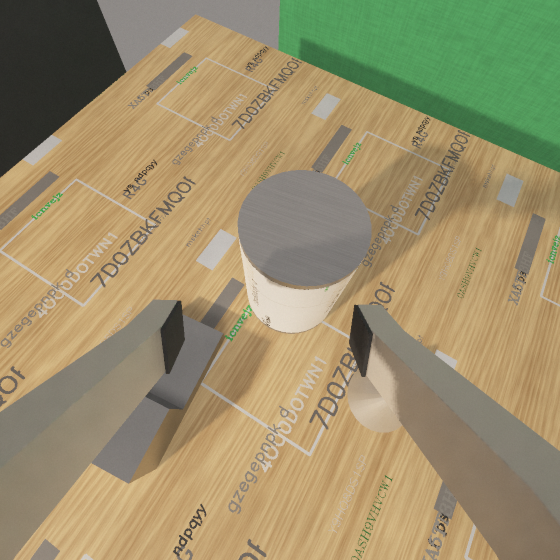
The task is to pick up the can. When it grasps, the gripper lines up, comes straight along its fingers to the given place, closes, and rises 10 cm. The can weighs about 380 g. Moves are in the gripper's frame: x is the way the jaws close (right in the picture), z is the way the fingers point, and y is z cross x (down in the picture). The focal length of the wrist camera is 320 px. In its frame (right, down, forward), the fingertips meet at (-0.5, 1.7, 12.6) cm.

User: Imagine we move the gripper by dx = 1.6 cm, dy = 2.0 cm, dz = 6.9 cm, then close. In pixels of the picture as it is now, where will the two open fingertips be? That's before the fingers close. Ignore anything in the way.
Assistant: (241, 292) and (348, 294)

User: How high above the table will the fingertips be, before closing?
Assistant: 7.5 cm

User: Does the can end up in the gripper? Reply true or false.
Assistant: false

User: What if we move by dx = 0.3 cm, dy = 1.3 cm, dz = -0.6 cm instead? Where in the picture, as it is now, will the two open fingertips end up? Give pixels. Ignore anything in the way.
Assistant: (188, 358) and (357, 361)

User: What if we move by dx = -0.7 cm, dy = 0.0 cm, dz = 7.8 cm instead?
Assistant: (204, 256) and (311, 259)

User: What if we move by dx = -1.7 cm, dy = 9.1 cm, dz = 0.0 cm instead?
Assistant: (164, 478) and (296, 479)

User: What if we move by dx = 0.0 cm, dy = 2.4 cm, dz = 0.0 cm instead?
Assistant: (188, 371) and (344, 373)

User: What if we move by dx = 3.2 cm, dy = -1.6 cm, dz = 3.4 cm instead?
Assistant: (268, 255) and (406, 259)

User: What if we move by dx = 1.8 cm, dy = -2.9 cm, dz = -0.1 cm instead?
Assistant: (226, 250) and (410, 256)

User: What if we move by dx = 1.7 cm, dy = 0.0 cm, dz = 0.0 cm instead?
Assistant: (227, 321) and (394, 325)

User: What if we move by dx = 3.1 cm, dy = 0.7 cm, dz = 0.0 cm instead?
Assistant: (262, 338) and (423, 341)
